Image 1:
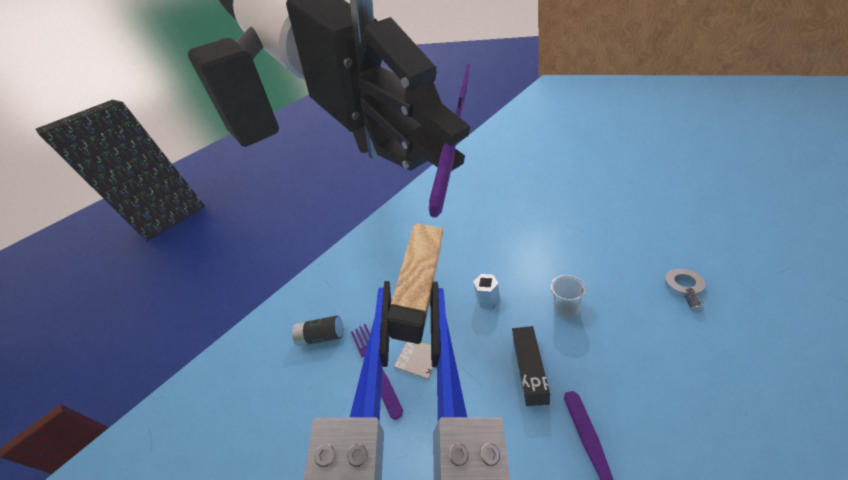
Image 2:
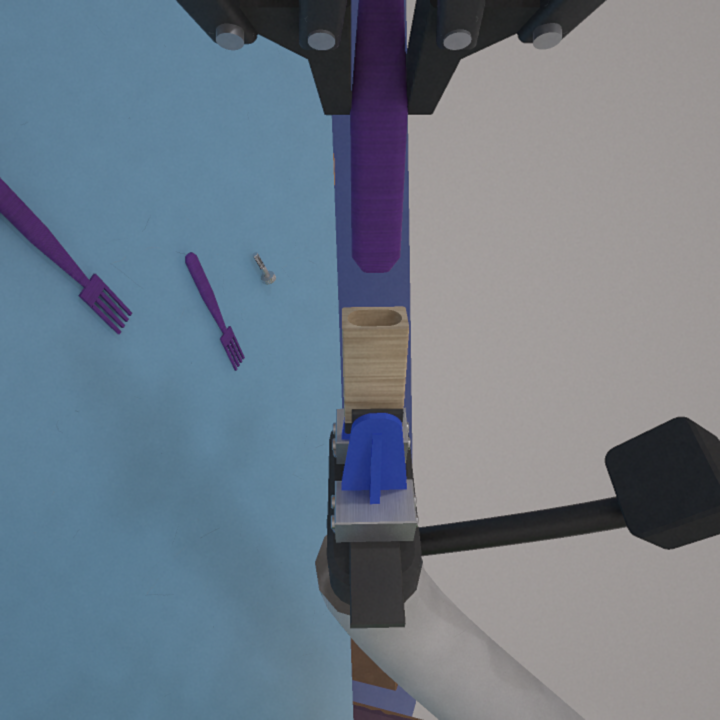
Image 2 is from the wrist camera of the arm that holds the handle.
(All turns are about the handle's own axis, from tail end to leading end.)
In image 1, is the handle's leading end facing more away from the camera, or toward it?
toward
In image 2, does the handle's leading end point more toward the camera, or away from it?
away
